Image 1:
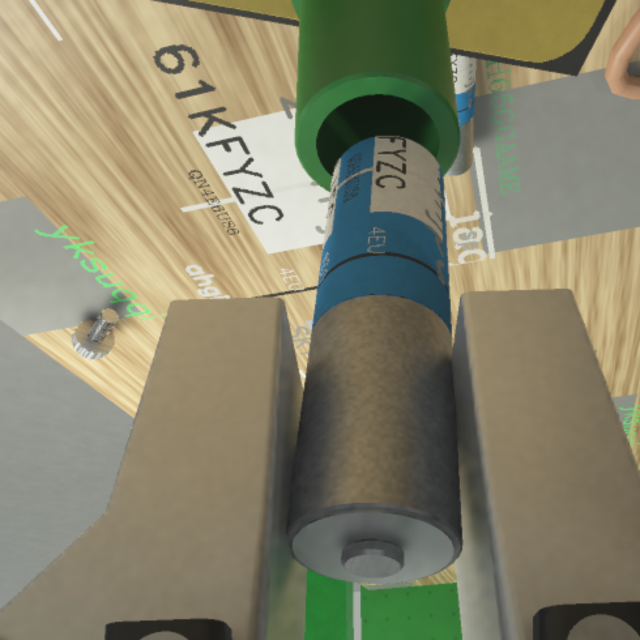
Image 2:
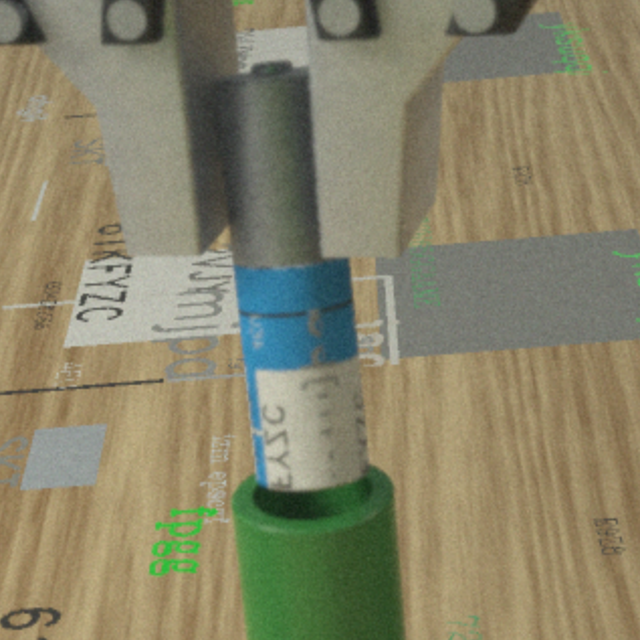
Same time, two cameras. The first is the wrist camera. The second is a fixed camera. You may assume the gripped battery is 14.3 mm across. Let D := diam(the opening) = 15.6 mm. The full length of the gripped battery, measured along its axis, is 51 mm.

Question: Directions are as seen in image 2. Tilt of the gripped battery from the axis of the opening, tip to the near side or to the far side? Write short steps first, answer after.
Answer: If it were straight, the gripped battery would be seen about 63° from end-on
It's seen about 75° from end-on
Its rear end leans 75 - 63 = 12° to the far side, so its tip points to the near side
=> Near side

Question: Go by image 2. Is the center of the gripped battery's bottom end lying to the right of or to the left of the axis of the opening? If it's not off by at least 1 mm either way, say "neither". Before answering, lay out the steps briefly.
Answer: Tip at [313, 475], opening at [312, 491]
Gap along the axis ≈ 3.8 mm
Pushed straight in, it lands at [315, 502]
Its miss has a component of 2.5 px right
Scale that way ≈ 7.89 px/mm
Offset = 2.5 / 7.89 = 0.3 mm
=> neither

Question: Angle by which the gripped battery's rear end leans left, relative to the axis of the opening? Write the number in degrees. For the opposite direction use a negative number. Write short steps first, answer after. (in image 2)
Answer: Tip at [313, 475]
50 mm back along its center line: [272, 73]
If it were straight, that would be at [276, 89]
The difference has a component of 2.3 px left
At about 8.51 px/mm, that's 2.3 / 8.51 = 0.3 mm
Its rear end leans asin(0.3 / 50) = 0° that way
=> 0

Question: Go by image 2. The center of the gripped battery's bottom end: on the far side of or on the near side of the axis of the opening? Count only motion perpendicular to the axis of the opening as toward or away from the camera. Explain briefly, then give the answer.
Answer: Image 2: tip at [313, 475], opening at [312, 491]
Image 1: tip at [388, 185], opening at [377, 147]
Let g be the gap along the axis, d the offset away from image 2's camera, and s the offset to the right in image 2
s ≈ 0.3 mm
In image 2 it looks 2.0 mm out along the axis: 0.89 g + 0.46 d = 2.0
In image 1 it looks 4.7 mm out along the axis: 0.67 g - 0.72 d - 0.19 s = 4.7
Solving: g = 3.8 mm, d = -3.0 mm
=> Near side
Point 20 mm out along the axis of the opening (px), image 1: [383, 273]
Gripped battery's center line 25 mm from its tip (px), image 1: [382, 326]
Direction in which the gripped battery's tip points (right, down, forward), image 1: [0.02, -0.78, 0.63]
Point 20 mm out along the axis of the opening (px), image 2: [298, 347]
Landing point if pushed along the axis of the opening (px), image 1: [386, 164]

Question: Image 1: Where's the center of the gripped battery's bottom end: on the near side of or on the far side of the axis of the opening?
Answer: Far side

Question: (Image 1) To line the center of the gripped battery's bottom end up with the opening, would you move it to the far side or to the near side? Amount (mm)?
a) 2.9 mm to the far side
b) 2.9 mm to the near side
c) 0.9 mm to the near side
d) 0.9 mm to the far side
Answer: b

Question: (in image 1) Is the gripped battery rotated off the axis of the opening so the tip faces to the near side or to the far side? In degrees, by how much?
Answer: Far side, 11°

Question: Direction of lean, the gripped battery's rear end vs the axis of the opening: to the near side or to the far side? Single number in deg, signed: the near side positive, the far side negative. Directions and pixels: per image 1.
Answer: 11

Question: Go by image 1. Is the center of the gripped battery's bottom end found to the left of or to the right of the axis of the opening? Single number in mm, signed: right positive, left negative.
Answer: 1.1

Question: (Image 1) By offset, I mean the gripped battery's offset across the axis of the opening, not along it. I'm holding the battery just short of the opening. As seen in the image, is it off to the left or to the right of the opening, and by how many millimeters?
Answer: To the right, 1.1 mm
